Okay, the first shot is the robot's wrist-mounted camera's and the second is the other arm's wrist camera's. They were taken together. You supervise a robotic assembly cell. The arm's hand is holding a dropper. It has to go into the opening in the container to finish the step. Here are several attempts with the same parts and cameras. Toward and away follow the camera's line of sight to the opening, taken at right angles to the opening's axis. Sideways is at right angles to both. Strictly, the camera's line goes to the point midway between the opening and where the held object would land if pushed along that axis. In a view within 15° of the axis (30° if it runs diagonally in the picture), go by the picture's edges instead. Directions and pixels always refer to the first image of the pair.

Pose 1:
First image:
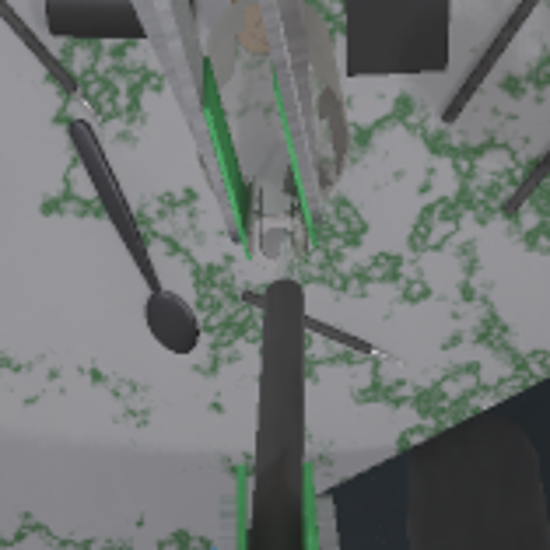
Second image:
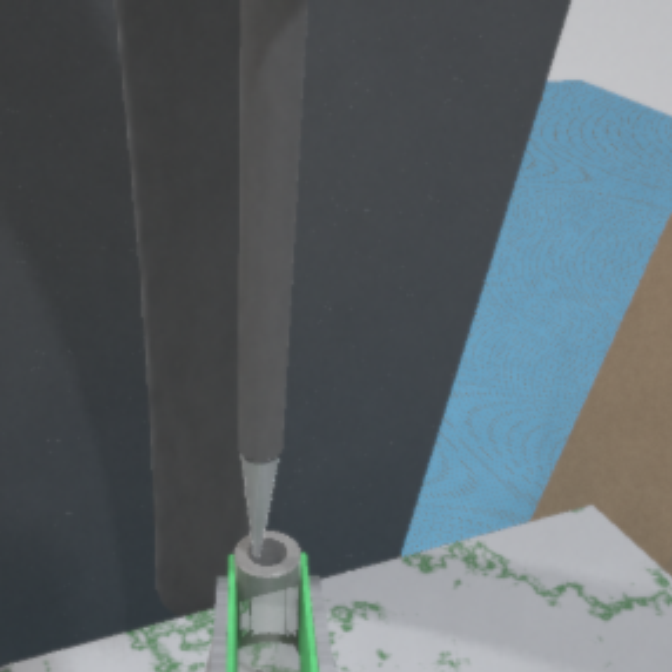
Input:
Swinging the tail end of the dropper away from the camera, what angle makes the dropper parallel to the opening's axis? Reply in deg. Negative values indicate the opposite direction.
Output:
0
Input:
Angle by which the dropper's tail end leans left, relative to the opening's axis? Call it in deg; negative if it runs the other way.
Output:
2
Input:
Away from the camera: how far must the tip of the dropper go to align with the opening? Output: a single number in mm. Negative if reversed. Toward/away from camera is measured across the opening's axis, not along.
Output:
1.3

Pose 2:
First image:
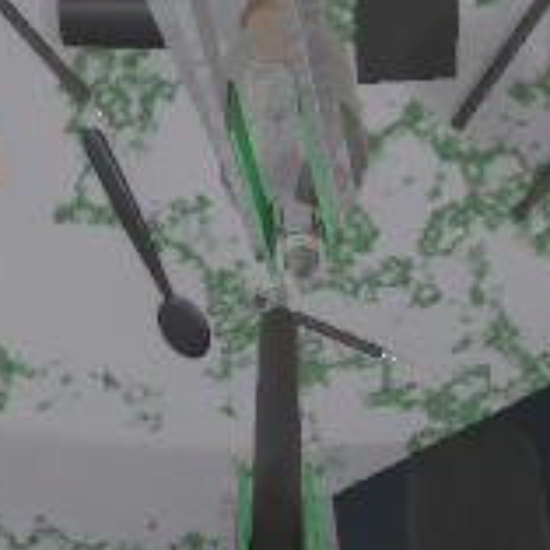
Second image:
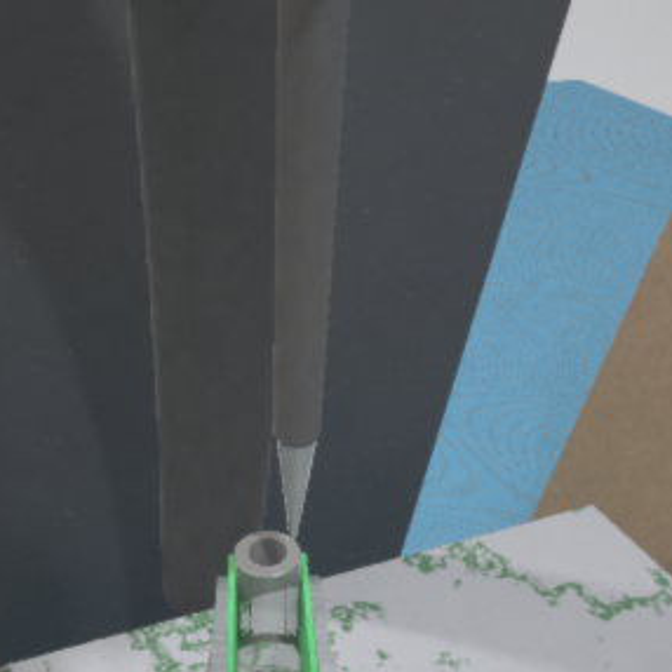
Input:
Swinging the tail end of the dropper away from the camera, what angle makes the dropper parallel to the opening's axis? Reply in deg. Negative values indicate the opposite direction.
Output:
5
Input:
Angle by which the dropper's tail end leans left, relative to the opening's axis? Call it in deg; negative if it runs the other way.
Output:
1

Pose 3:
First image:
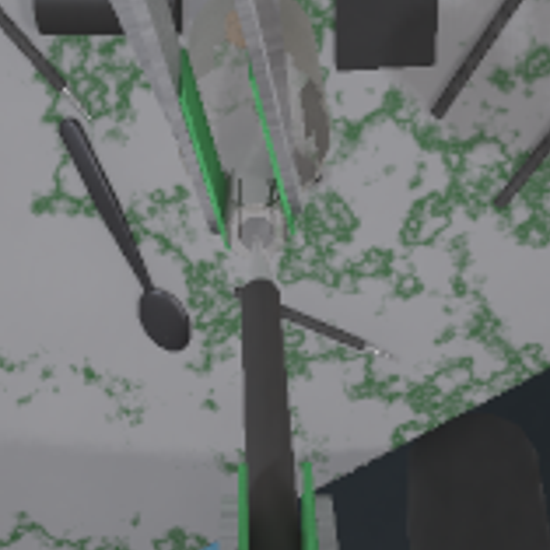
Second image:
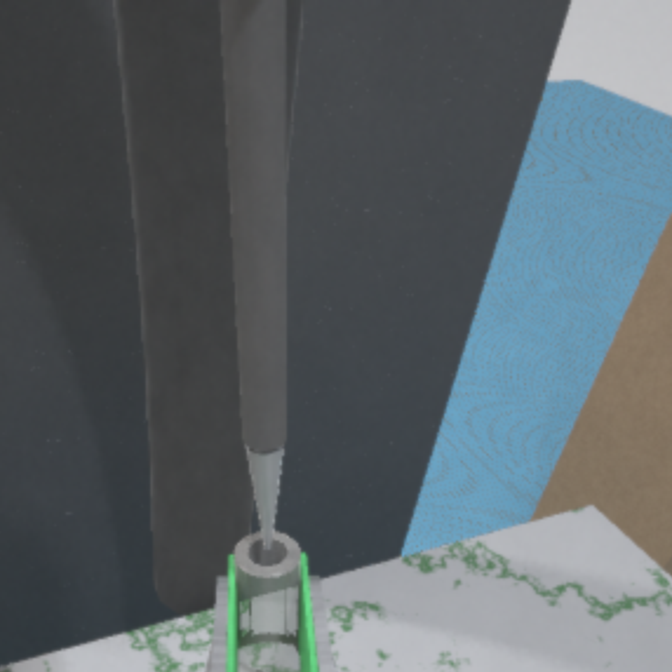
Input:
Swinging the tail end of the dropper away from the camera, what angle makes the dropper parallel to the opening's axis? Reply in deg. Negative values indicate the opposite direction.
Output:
0
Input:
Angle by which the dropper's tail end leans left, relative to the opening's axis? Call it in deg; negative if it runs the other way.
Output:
-1
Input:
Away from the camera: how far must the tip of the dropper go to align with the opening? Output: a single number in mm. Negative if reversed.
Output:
-0.4

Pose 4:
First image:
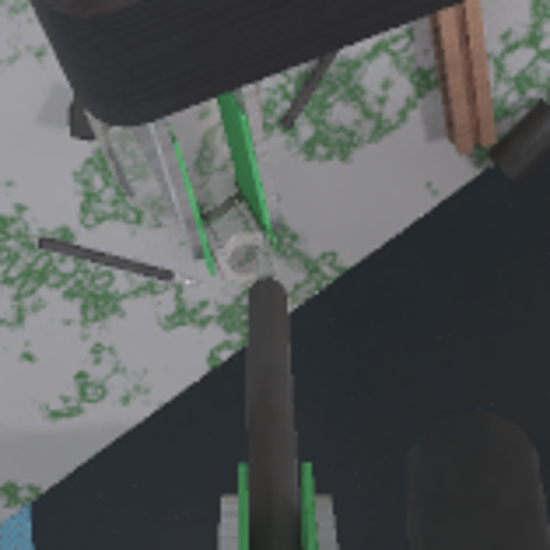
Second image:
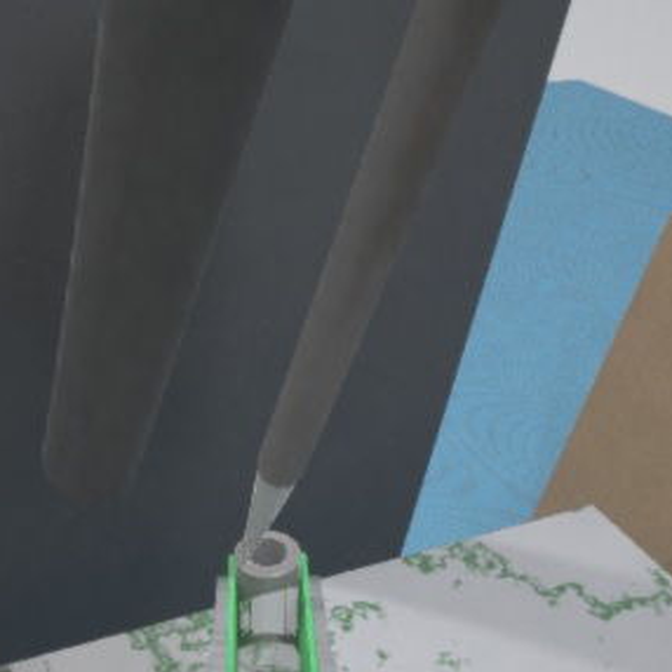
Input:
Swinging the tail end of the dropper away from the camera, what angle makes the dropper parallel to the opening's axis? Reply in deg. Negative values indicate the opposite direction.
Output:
13
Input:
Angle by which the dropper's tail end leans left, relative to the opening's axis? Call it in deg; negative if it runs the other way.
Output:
12
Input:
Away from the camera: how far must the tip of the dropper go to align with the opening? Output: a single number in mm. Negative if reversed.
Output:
4.7

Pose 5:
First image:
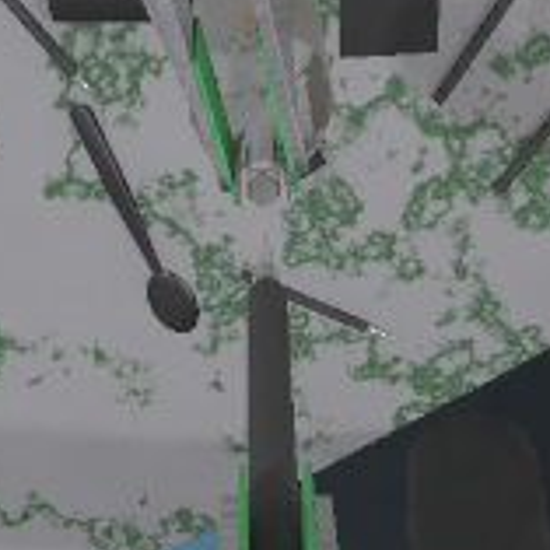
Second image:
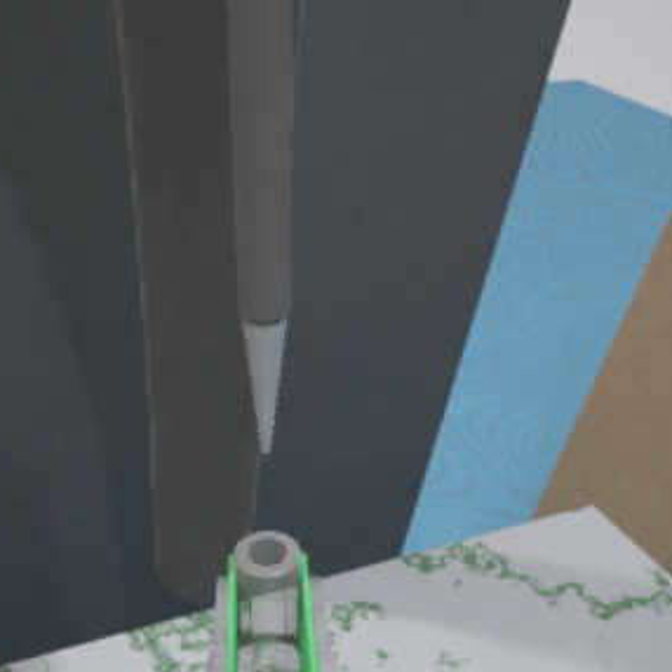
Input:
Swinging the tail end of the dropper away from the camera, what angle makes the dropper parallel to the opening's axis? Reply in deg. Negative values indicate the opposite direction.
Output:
0
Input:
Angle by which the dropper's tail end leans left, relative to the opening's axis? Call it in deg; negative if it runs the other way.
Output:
0
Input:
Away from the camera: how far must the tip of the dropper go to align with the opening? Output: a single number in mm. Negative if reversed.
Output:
0.0

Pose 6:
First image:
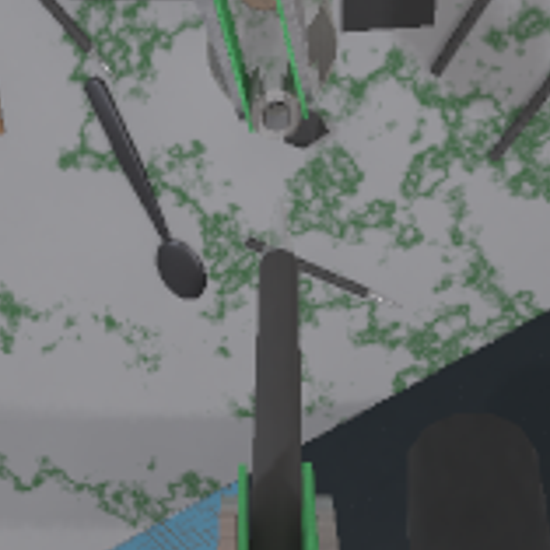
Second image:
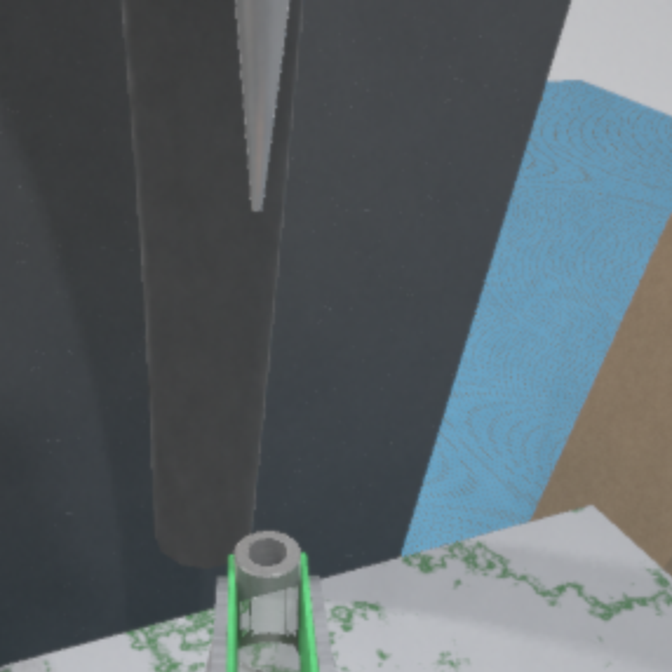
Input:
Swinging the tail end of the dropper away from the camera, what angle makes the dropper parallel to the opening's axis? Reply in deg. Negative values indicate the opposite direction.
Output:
-5
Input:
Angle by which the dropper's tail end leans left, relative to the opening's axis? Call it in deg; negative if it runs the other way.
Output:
2
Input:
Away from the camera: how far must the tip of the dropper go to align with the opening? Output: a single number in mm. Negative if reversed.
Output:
5.9
